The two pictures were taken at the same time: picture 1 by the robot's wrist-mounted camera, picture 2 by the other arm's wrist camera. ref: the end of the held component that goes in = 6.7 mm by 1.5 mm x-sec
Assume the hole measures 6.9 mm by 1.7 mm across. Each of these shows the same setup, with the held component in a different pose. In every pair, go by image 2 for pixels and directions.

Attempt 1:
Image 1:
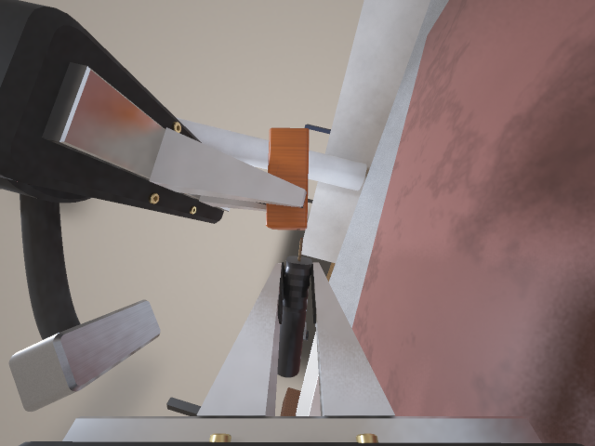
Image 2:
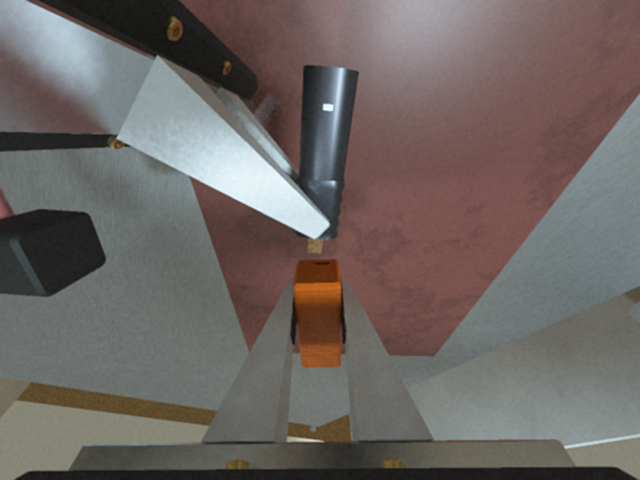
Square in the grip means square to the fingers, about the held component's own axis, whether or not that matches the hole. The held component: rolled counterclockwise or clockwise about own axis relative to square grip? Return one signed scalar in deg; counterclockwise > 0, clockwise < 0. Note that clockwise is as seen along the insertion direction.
+0.7
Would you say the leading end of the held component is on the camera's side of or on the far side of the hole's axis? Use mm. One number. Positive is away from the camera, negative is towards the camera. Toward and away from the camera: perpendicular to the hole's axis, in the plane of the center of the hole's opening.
+2.0
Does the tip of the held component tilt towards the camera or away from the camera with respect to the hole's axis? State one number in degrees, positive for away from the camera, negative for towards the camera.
+5.7
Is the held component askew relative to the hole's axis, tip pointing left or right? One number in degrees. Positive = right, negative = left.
-7.1
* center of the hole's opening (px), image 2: [322, 263]
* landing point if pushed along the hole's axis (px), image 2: [314, 261]

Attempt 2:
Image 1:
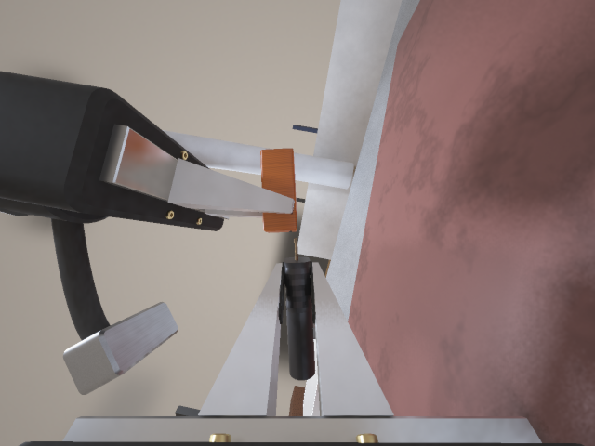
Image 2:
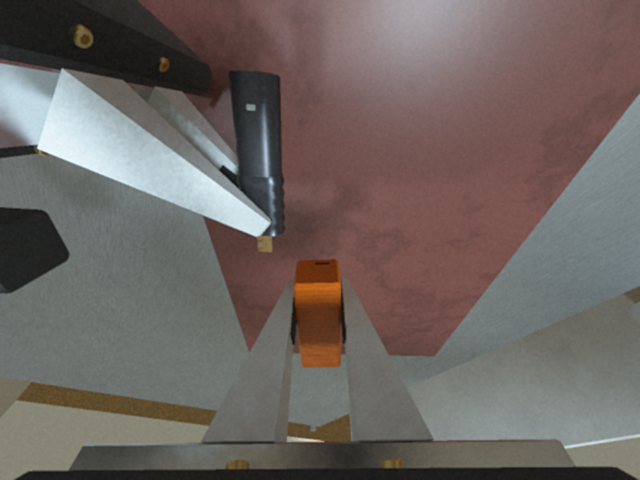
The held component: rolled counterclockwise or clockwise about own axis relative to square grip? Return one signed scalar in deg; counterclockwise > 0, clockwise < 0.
-3.4
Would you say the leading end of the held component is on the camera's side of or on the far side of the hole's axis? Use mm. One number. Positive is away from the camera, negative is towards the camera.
+7.7
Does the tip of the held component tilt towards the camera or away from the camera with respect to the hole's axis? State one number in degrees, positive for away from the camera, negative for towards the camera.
+0.9
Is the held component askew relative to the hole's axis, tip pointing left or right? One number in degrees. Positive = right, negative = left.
-5.1
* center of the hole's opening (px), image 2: [322, 263]
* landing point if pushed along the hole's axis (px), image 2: [266, 260]
